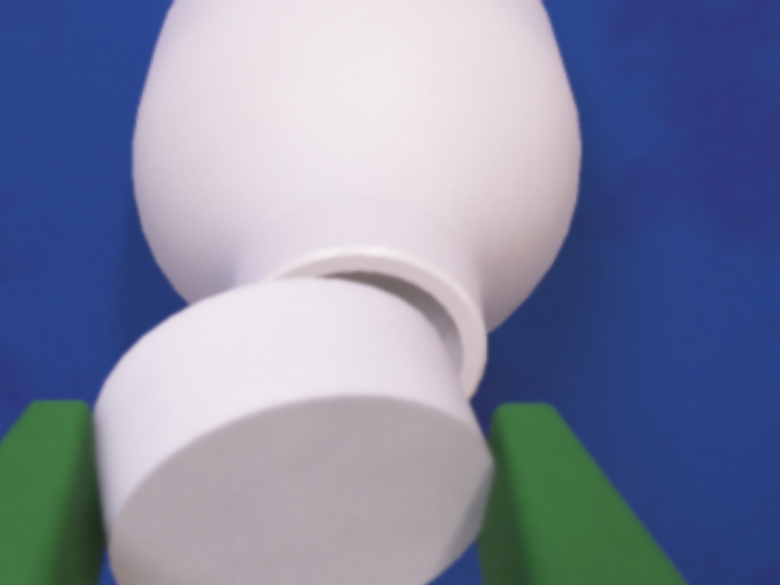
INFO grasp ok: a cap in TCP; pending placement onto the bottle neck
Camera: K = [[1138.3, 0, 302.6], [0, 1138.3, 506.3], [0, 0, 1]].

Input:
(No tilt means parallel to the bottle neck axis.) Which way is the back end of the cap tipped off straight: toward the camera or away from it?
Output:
The back end is tipped away from the camera.

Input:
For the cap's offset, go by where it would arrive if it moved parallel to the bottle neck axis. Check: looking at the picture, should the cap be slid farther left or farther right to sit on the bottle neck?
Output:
Farther right

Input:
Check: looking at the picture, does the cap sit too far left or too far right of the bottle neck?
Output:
Too far left

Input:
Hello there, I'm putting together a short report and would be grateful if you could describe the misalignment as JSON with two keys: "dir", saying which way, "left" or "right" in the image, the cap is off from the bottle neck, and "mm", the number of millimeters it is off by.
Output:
{"dir": "left", "mm": 9}

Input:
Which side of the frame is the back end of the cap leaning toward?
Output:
Right

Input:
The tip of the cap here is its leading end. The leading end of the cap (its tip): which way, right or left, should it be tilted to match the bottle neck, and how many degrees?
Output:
Right, 14°

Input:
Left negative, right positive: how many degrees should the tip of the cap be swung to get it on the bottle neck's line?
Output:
14°

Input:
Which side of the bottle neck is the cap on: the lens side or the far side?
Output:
the lens side
